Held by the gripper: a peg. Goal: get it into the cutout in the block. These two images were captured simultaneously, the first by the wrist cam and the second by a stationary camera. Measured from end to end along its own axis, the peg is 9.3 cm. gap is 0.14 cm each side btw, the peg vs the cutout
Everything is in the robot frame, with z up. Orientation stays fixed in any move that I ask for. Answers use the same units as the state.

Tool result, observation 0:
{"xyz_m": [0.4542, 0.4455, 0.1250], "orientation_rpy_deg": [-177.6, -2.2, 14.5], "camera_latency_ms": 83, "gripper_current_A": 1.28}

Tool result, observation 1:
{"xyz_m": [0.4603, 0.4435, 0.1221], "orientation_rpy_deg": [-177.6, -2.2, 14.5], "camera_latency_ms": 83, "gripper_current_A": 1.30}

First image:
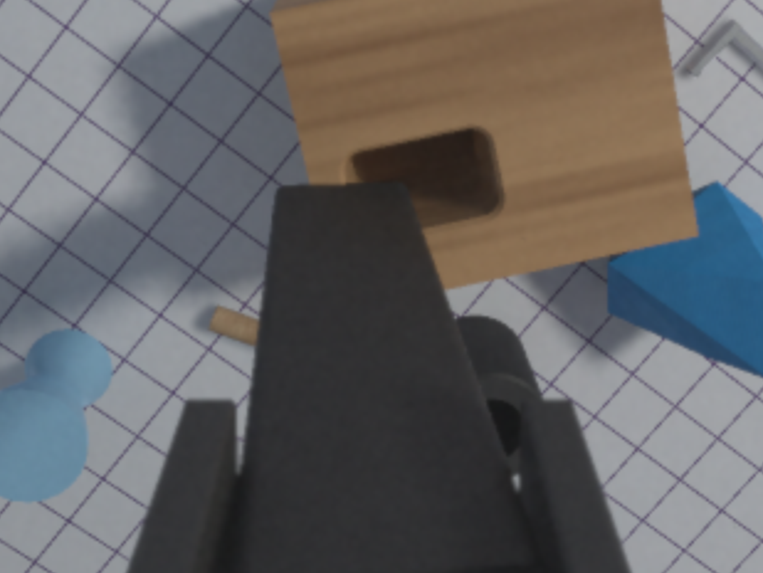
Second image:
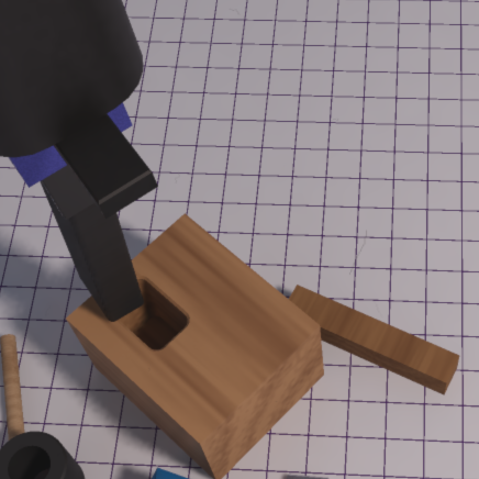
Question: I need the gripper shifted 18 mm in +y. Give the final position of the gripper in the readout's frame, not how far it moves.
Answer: [0.4603, 0.4615, 0.1221]
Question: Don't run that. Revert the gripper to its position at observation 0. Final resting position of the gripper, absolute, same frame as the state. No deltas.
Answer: [0.4542, 0.4455, 0.1250]
